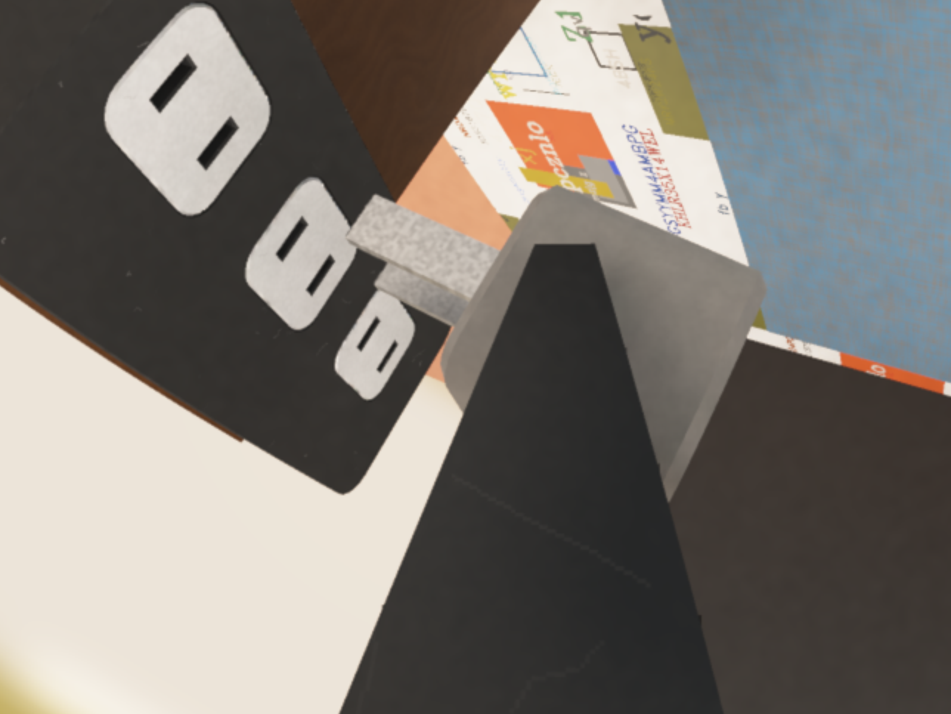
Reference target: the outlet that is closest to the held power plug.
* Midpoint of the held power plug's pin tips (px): x=373, y=243
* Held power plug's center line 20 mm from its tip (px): x=515, y=310
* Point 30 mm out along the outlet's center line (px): x=377, y=188
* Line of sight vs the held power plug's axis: 63°
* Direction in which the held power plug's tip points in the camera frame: [-0.88, -0.40, 0.26]
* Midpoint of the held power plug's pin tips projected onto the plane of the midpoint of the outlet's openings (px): x=233, y=179
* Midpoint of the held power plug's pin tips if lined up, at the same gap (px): x=344, y=174
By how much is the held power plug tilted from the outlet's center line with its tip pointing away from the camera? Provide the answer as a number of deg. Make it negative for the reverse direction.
-3
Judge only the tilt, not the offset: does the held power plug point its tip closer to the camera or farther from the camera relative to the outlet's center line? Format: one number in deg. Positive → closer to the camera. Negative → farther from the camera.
3
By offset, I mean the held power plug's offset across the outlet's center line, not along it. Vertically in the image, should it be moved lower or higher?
Higher
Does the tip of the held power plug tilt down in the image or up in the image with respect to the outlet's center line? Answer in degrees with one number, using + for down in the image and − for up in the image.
-1
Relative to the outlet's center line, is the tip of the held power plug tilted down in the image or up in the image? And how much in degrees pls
1° up
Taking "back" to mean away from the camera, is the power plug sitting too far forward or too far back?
too far back
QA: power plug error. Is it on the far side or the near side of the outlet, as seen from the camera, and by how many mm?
Far side, 11.9 mm
